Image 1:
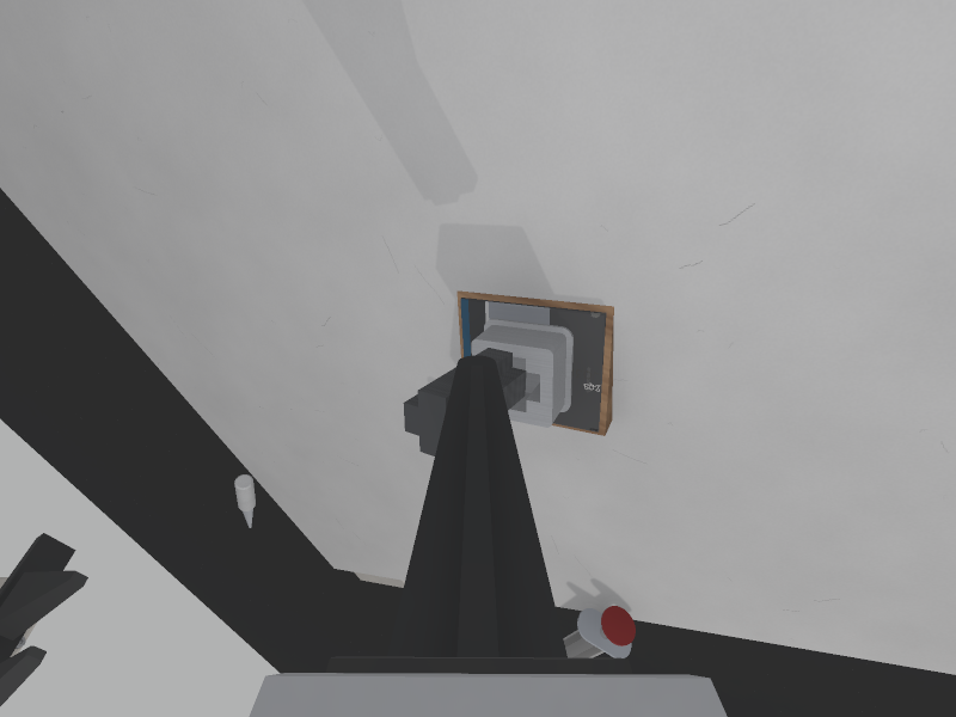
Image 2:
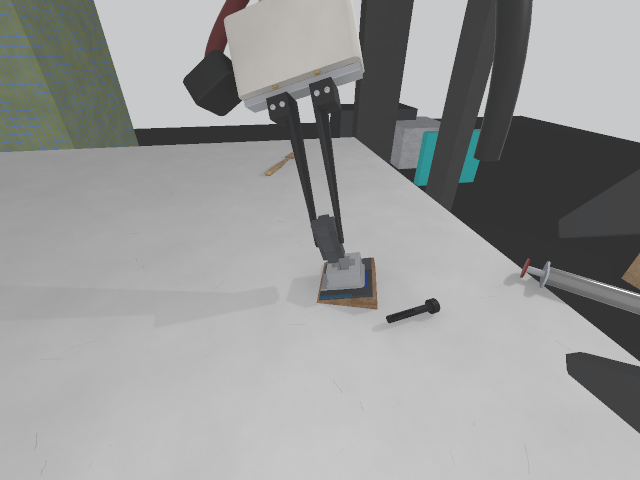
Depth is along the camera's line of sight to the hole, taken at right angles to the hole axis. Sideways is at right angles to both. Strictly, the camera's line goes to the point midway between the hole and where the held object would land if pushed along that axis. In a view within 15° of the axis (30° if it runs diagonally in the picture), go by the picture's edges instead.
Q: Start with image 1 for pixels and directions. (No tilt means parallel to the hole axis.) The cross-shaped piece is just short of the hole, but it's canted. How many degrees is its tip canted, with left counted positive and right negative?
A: -6°
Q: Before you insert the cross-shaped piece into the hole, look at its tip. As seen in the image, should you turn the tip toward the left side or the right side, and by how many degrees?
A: The left side, 6 degrees
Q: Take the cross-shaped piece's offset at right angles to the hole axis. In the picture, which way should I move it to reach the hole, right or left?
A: right
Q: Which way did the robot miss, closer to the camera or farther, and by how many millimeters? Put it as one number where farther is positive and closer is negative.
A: -4.8 mm
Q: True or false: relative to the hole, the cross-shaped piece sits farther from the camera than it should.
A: False
